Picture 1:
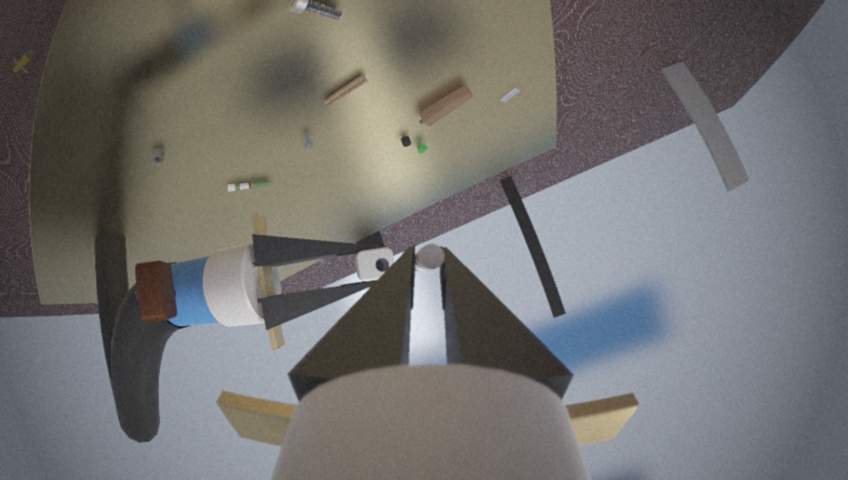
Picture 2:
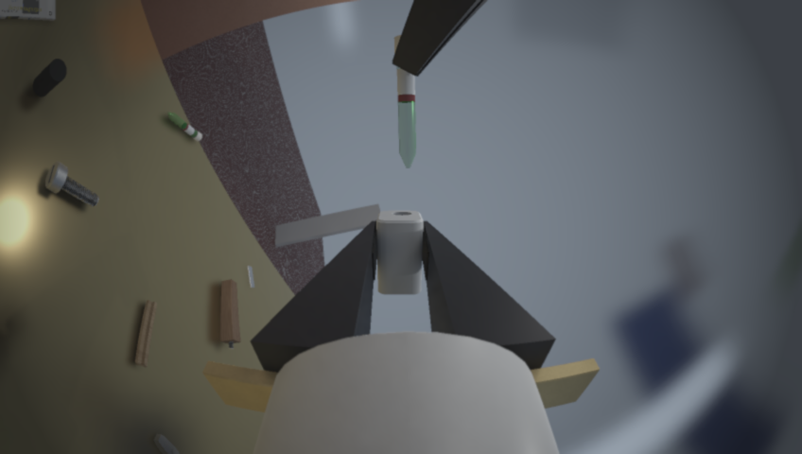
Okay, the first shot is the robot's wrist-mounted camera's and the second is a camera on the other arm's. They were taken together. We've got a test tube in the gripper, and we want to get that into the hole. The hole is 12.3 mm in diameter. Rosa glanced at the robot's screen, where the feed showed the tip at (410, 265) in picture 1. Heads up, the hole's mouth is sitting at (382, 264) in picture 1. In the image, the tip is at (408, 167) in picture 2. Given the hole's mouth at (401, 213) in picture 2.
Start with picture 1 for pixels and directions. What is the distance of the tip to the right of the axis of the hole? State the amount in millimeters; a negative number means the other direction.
19
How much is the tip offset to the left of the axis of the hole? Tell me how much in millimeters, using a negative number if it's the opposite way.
-19
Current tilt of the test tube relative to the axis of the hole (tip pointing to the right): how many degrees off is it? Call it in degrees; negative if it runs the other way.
5
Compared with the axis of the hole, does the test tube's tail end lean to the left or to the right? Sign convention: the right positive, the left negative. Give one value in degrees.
-5
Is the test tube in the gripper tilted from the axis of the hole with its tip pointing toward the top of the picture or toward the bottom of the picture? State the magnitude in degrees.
1° down
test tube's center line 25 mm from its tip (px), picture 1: (414, 263)
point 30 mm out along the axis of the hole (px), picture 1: (387, 263)
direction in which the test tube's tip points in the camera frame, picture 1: [-0.14, 0.11, 0.98]
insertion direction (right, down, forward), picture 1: [-0.23, 0.09, 0.97]
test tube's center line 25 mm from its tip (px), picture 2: (407, 130)
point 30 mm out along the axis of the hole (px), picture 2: (402, 164)
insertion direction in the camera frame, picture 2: [0.00, 0.97, 0.26]
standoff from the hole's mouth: 27 mm
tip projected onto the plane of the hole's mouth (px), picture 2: (407, 208)
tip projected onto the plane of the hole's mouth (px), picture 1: (404, 266)
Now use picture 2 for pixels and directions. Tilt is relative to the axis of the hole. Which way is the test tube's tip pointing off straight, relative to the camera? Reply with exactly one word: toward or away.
away
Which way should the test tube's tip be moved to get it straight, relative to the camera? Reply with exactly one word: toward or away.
toward
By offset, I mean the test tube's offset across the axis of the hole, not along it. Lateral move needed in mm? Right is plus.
-4 mm
